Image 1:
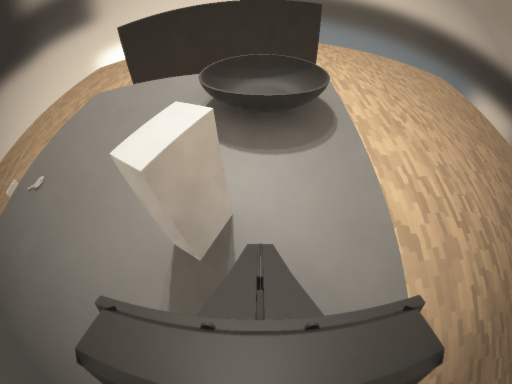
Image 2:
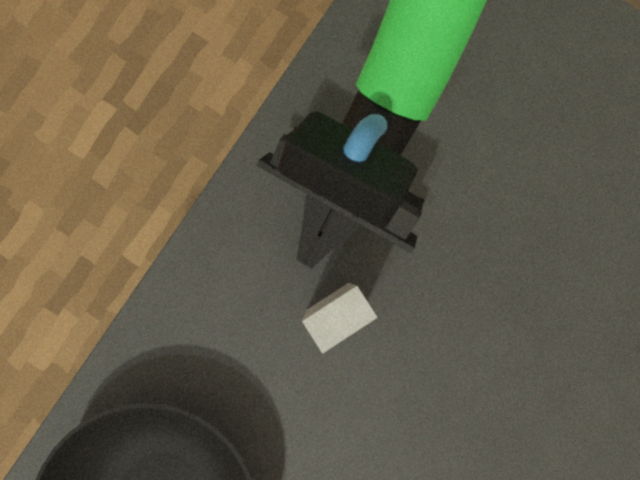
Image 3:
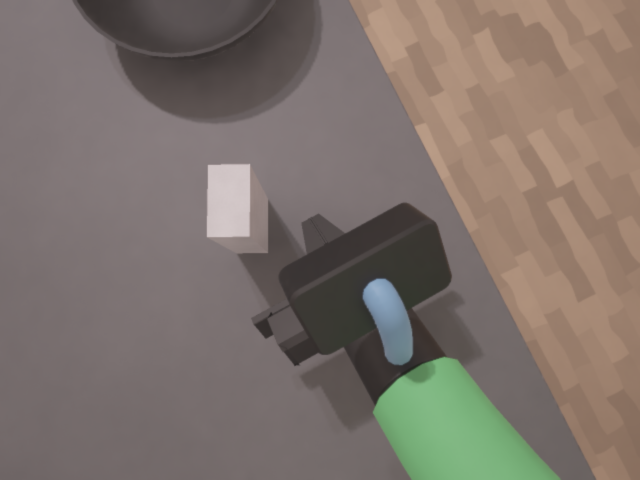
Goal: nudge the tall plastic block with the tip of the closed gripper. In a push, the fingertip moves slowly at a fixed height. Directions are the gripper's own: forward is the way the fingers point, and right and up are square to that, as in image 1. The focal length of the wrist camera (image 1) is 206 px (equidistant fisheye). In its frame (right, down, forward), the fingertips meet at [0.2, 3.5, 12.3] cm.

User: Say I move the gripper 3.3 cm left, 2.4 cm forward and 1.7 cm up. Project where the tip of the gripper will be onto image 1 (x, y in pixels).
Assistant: [212, 210]

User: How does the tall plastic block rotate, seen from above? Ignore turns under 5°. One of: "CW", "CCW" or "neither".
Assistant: CCW
